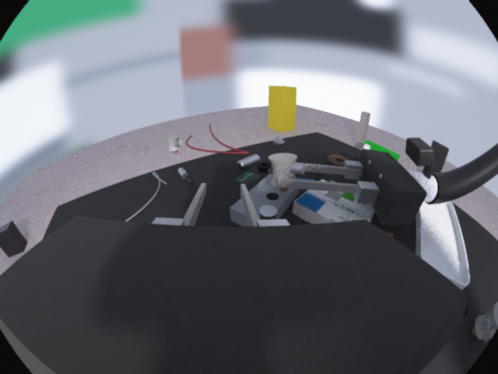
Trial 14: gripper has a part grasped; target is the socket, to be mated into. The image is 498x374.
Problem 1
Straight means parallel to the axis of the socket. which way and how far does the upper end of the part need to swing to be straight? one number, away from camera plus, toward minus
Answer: -8°
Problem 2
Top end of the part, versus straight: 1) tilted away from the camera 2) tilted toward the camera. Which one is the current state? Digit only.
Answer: 1
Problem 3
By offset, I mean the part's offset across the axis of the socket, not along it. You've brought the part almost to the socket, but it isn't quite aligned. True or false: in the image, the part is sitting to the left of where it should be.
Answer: False
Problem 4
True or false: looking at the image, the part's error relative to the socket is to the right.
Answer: True
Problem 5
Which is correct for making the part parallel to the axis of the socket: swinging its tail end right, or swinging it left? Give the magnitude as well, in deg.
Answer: right, 6°
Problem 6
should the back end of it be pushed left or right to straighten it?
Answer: right
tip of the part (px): [283, 190]
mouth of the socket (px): [272, 196]
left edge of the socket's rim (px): [266, 195]
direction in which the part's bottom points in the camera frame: [0.09, 0.91, 0.42]
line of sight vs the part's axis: 63°
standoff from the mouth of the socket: 11.3 mm
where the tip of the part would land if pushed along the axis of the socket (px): [282, 197]
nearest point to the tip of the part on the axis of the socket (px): [273, 188]
